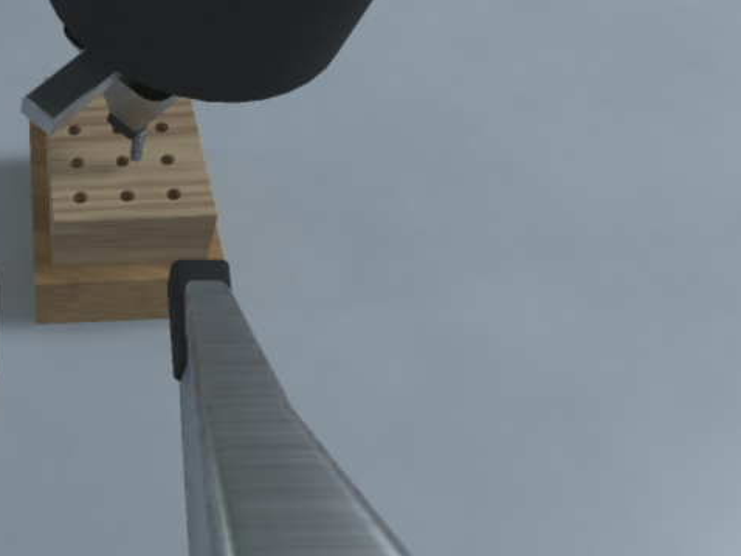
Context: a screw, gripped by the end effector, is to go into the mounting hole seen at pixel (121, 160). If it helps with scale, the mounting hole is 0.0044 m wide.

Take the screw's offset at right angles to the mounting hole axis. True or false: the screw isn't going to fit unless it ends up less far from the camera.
False
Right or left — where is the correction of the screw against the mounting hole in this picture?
Left
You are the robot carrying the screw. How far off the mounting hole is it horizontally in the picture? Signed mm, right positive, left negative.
+4.4 mm
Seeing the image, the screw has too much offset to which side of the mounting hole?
The right
